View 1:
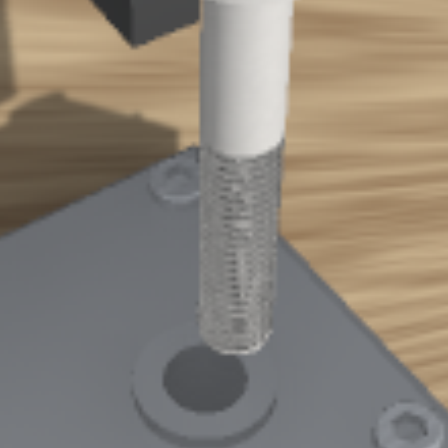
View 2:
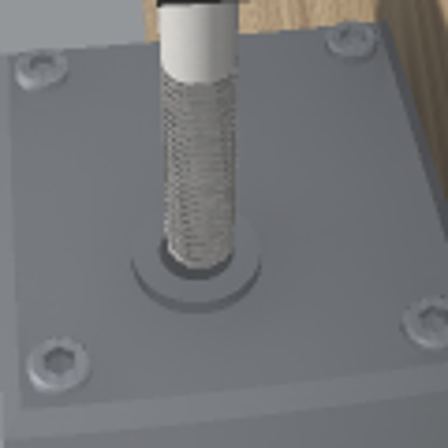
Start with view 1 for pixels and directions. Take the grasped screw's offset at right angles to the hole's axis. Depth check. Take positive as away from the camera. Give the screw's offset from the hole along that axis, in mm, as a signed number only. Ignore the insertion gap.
+1.7

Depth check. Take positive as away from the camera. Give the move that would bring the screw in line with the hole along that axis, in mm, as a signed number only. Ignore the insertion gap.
-1.7

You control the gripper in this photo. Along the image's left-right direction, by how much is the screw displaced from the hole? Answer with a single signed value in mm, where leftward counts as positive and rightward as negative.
-2.3 mm

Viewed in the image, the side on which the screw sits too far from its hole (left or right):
Right
